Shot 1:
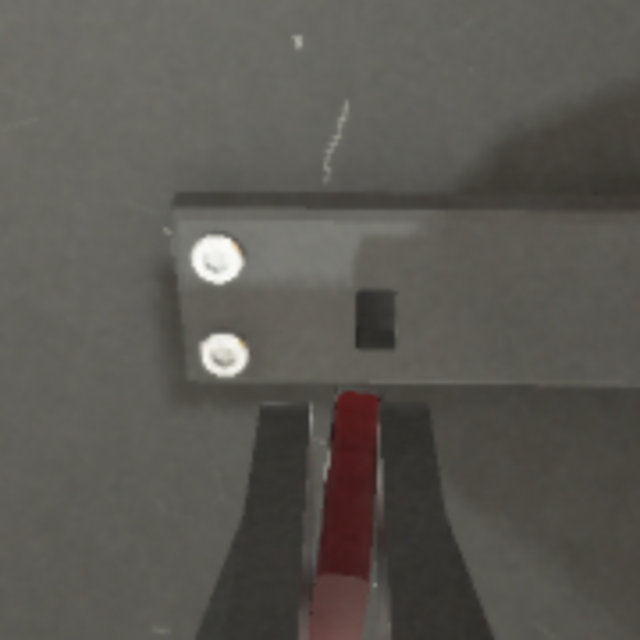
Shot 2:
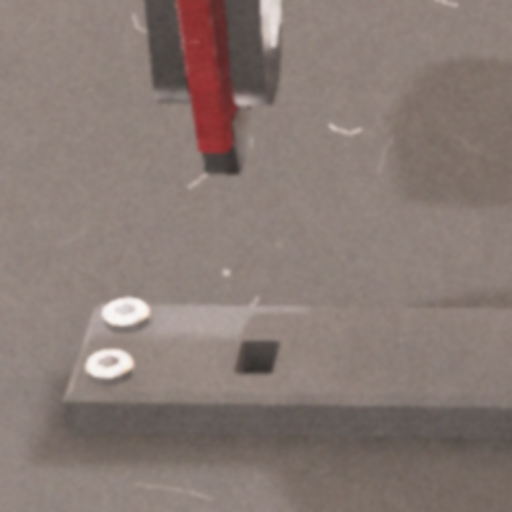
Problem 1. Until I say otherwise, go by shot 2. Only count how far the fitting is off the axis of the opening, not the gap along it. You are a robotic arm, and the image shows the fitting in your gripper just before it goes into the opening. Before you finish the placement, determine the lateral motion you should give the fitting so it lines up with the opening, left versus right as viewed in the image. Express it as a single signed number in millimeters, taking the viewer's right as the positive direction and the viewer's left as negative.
+1.5 mm

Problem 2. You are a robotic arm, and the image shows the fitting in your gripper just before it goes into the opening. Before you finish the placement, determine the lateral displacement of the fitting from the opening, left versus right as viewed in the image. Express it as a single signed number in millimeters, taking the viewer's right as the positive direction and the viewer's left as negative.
-1.5 mm

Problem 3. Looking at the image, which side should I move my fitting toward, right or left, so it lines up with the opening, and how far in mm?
Right, 1.5 mm

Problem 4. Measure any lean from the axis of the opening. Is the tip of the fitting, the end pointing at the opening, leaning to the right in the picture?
Yes

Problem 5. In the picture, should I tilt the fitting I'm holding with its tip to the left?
Yes

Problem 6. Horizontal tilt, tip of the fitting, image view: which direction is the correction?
Left

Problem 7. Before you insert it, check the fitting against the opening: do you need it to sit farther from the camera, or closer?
Closer

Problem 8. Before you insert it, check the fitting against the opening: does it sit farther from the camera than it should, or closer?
Farther

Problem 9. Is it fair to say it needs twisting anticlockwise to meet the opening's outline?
Yes

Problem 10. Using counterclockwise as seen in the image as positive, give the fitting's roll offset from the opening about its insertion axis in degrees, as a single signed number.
-6.4

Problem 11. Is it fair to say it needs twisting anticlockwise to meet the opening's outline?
Yes

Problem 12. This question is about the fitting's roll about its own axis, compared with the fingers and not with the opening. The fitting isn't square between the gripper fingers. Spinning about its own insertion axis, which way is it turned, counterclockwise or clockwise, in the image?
clockwise

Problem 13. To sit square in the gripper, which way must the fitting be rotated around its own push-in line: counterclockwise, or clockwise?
It must be rotated counterclockwise, by 6.3 degrees.

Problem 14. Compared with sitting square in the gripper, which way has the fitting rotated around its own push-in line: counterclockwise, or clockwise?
It has rotated clockwise, by 6.3 degrees.
